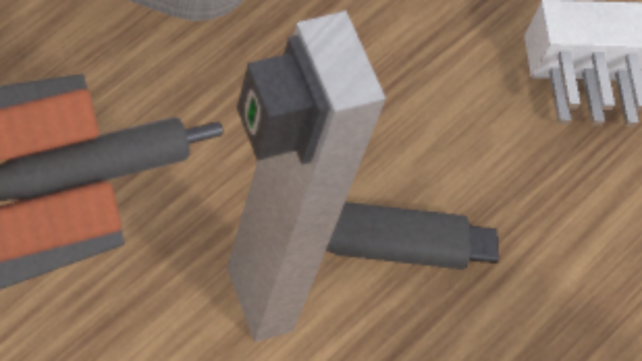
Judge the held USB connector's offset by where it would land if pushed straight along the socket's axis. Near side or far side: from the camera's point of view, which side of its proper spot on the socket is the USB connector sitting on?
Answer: Far side
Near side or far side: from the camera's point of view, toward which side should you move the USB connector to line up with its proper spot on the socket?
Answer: Near side
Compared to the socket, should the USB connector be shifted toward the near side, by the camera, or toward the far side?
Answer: Toward the near side, 3.1 mm.
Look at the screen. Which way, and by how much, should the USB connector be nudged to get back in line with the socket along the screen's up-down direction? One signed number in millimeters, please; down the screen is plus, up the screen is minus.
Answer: -1.3 mm
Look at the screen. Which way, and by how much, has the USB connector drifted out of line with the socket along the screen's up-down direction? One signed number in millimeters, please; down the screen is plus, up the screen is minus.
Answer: +1.3 mm
